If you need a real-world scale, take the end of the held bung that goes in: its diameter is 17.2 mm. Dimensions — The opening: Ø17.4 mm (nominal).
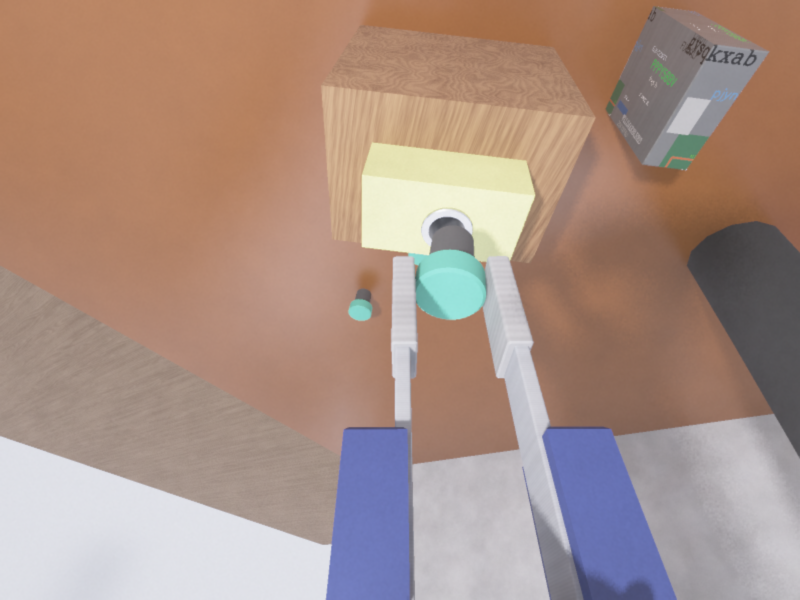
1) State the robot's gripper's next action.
Swing the held bung's back end 2° right, pivoting on its tip. Shift the held bung 2.4 mm left and 17.1 mm to the far side. Then guide it straight in.

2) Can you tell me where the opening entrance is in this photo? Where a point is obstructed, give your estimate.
(446, 231)

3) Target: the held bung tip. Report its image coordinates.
(452, 243)

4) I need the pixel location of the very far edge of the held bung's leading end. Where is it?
(452, 259)

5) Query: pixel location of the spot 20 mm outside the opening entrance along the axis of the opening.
(446, 260)

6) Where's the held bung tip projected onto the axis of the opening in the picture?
(445, 275)

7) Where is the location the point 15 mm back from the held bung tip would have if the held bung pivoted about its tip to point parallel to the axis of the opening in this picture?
(452, 270)

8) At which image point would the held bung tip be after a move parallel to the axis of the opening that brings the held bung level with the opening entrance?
(452, 199)

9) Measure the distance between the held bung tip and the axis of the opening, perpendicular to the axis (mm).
17.3
